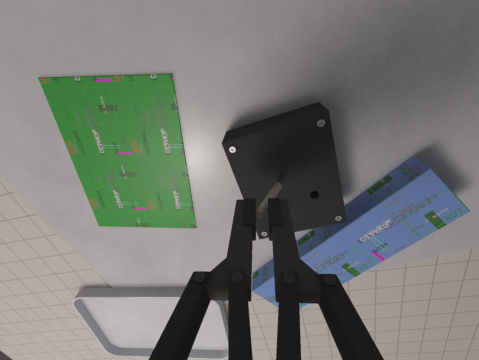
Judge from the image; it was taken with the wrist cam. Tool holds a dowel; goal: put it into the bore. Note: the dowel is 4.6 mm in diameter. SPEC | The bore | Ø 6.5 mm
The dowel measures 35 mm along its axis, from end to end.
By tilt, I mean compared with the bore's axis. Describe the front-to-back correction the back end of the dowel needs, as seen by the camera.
Leaning away from the camera

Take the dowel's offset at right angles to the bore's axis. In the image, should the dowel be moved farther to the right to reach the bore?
Yes

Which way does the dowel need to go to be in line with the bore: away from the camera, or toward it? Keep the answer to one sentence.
It needs to go away from the camera.

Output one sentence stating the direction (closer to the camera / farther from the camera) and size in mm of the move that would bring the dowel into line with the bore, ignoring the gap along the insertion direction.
Move it 17 mm farther from the camera.

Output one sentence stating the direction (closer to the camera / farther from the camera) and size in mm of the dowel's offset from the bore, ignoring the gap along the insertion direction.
The dowel is 17 mm closer to the camera.

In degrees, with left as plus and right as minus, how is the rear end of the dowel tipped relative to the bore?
+20°

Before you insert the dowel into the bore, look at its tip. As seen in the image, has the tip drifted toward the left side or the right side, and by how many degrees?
The right side, 20 degrees
